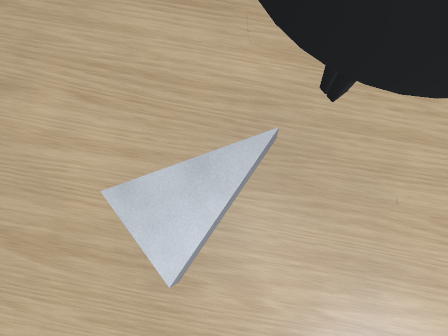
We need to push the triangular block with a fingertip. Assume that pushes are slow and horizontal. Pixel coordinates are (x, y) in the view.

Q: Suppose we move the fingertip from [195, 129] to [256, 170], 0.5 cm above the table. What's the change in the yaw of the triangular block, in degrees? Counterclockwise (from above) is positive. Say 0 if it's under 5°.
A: -25
